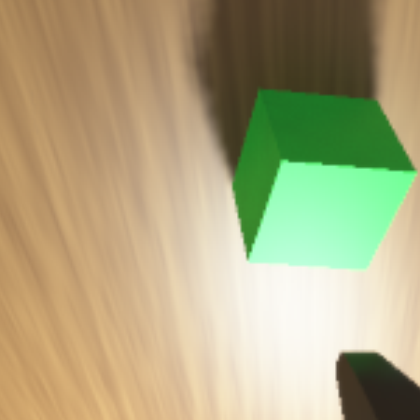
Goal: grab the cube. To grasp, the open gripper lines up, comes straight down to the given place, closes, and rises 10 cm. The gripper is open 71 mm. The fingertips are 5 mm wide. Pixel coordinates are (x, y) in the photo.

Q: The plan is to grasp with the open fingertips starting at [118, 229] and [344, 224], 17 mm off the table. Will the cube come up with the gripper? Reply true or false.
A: false
